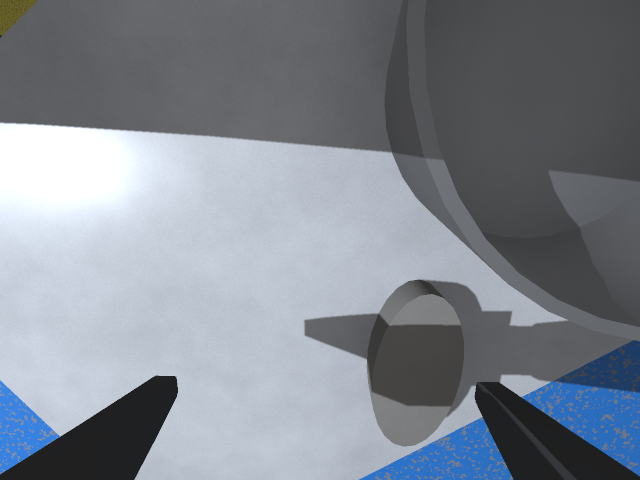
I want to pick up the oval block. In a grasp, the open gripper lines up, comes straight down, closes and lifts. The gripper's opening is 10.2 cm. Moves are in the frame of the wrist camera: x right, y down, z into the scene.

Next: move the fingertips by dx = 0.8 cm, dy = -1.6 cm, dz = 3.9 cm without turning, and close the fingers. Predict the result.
A finger hits the oval block on the way in.
